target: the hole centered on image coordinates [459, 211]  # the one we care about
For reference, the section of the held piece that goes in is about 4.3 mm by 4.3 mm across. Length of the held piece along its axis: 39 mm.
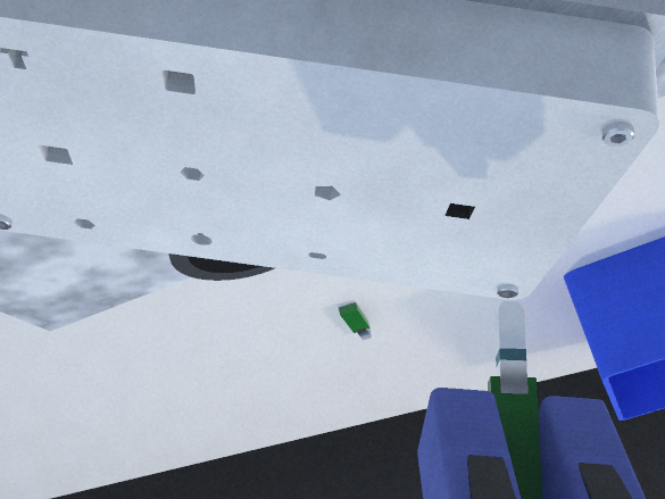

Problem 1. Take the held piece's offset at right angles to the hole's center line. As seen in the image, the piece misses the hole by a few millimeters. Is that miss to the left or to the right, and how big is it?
To the right, 9.2 mm
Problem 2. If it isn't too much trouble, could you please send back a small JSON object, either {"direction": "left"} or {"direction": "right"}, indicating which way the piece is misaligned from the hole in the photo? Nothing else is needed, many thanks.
{"direction": "right"}
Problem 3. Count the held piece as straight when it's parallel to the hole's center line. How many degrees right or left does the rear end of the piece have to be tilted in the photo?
3.2° left.
